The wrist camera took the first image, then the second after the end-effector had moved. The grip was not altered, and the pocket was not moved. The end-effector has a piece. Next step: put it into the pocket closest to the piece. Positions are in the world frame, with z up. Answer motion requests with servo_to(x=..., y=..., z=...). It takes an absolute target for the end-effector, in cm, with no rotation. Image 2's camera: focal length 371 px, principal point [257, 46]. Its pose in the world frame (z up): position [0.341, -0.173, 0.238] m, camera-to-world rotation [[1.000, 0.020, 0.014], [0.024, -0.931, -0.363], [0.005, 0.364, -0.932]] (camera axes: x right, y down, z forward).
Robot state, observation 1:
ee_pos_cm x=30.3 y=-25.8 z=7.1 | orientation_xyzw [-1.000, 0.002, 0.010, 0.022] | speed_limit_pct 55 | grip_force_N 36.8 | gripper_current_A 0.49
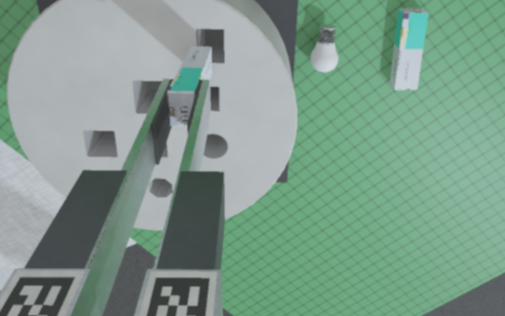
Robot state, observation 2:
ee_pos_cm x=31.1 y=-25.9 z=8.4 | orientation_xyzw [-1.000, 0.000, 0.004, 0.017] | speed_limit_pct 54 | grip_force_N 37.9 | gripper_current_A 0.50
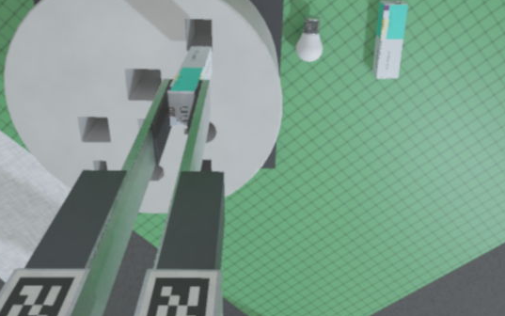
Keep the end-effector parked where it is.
servo_to(x=31.1, y=-25.9, z=8.4)
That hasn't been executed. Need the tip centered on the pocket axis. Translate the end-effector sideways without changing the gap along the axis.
servo_to(x=30.8, y=-24.9, z=8.4)
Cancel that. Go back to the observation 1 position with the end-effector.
servo_to(x=30.3, y=-25.8, z=7.1)
